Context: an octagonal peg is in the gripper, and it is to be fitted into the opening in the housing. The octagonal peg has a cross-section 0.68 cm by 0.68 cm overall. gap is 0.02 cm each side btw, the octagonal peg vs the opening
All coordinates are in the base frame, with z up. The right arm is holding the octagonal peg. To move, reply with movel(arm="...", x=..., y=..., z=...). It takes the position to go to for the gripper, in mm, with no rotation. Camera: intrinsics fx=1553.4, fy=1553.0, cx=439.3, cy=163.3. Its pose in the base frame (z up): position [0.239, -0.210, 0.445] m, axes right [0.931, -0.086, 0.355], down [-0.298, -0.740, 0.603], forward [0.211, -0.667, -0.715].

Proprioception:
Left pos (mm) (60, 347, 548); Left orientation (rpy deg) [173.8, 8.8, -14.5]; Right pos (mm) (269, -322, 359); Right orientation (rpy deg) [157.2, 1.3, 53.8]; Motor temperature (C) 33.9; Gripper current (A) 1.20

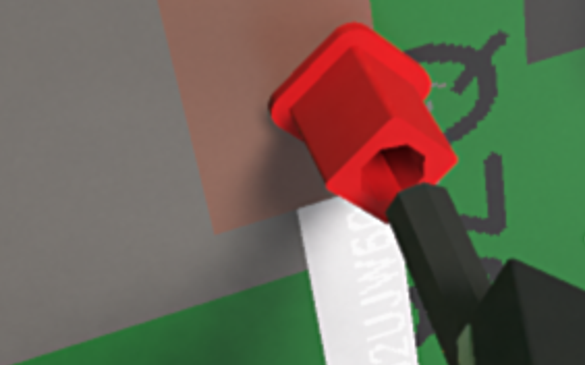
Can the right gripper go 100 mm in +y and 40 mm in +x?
movel(arm="right", x=309, y=-222, z=359)
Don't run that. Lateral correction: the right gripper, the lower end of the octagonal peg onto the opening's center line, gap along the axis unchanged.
movel(arm="right", x=268, y=-322, z=359)
